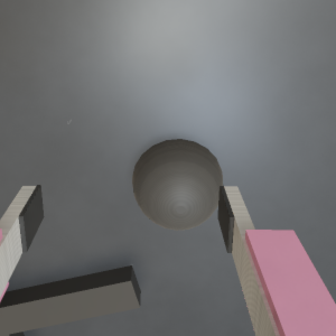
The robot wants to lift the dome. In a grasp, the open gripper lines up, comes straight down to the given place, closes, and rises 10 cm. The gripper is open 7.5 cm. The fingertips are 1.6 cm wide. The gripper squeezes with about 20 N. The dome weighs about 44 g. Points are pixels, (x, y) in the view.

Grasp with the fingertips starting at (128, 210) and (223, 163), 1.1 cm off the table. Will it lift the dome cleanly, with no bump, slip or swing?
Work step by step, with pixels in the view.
Way in: clear.
The fingers overlap it by 2.2 cm from their tips.
Width at the pads: 6.1 cm
Once gripped, the pads press on it about 20° from head-on.
Weight: about 44 g
Center of mass: (178, 190), 0.2 cm horizontally from the middle of where it's gripped
The pads can hold that.
Answer: Yes.
